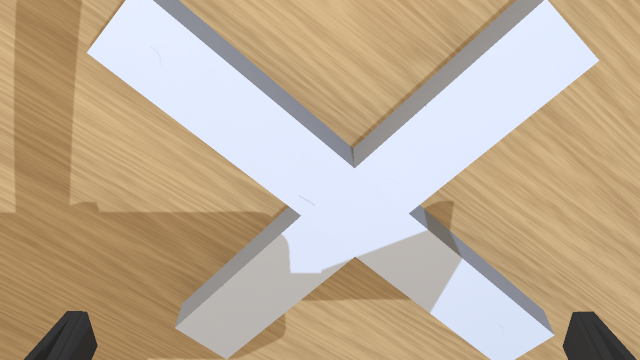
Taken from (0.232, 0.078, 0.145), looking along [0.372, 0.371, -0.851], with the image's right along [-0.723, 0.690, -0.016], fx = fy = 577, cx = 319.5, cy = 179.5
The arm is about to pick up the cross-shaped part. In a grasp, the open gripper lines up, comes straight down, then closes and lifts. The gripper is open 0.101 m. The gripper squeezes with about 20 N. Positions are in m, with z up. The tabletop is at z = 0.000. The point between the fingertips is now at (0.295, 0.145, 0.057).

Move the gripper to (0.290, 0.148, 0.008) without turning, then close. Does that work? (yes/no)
yes
